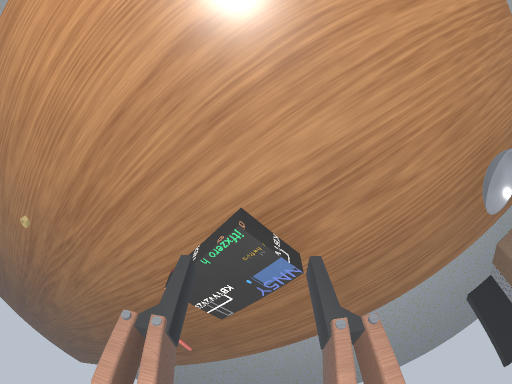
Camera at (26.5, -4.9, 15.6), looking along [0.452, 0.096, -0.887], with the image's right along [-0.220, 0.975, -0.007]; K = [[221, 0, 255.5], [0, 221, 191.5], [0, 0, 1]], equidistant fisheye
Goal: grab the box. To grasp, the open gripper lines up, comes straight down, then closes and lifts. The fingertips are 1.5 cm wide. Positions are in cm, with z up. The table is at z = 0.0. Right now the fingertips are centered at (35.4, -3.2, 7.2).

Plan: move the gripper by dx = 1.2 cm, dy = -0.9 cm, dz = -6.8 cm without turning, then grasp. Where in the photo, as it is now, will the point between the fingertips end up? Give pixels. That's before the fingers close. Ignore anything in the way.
(239, 214)

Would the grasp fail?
Yes
